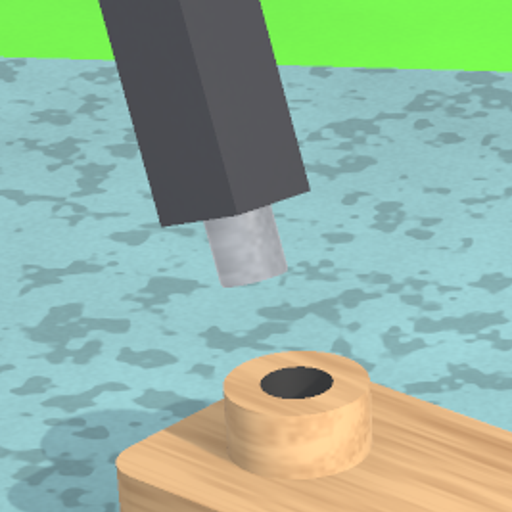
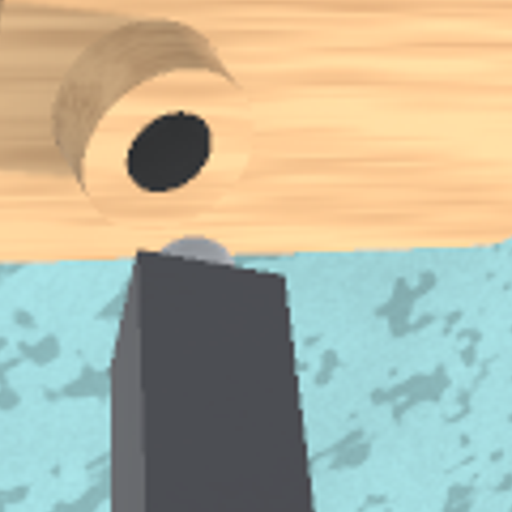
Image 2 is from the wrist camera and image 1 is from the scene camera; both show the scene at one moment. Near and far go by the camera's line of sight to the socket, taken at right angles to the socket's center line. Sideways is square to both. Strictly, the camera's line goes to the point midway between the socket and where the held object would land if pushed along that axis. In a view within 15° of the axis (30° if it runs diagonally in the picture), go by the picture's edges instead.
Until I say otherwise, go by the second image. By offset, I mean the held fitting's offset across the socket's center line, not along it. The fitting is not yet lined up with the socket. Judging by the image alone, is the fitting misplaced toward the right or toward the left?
Toward the left
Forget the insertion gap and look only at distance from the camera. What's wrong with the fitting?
Too far from the camera.
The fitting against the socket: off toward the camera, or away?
away
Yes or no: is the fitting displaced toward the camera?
No
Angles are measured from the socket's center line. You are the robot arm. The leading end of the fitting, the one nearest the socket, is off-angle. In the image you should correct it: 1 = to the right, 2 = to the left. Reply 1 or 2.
2
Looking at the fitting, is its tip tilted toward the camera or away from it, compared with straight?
away
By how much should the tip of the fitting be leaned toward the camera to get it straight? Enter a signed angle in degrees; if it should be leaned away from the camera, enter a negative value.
18°
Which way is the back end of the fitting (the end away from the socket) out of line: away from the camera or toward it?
Toward it
